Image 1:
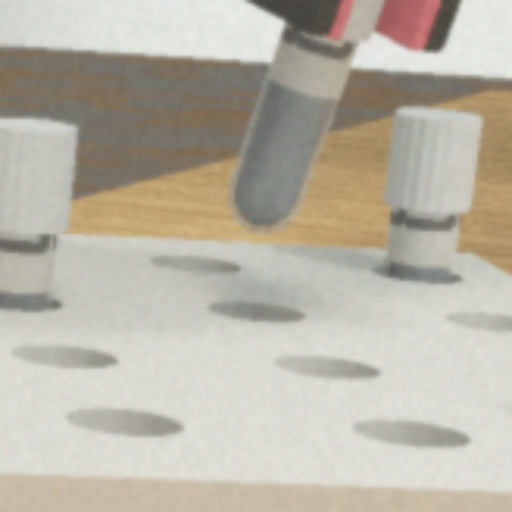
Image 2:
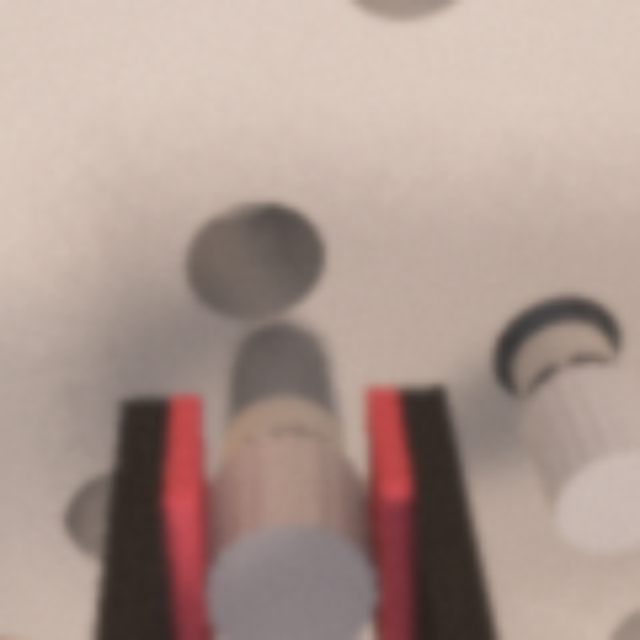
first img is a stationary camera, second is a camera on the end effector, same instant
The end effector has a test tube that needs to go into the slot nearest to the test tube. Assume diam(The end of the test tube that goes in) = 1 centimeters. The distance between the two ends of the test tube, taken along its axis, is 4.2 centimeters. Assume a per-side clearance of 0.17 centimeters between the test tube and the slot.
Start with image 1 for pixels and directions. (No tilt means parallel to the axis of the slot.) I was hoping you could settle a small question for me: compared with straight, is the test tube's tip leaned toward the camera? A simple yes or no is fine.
No
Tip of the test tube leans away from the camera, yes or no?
Yes
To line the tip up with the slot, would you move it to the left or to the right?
Right
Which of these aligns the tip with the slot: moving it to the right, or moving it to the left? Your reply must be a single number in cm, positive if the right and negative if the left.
0.2
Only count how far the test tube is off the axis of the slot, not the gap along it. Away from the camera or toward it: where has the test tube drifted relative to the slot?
Away from it
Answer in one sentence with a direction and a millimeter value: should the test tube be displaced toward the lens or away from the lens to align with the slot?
It should be displaced 1 mm toward the lens.
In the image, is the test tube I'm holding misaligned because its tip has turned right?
No
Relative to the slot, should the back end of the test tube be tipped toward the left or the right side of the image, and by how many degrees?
Toward the left side, 12.4 degrees
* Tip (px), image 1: (252, 230)
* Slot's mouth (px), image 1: (256, 311)
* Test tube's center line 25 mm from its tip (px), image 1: (314, 53)
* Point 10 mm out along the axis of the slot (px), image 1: (265, 239)
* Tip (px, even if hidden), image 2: (279, 345)
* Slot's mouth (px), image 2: (255, 262)
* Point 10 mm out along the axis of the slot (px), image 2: (269, 323)
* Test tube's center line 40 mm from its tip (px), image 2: (290, 581)
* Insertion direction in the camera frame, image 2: [-0.15, -0.64, 0.75]
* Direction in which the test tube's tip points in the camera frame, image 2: [-0.04, -0.49, 0.87]
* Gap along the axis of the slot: 1.1 cm
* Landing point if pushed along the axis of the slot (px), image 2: (264, 277)
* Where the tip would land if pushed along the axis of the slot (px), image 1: (243, 309)
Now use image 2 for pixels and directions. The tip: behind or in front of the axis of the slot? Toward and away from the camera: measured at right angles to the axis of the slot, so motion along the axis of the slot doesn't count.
Behind
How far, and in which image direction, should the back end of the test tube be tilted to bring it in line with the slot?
4.6° to the right
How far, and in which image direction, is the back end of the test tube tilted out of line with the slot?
4.6° to the left
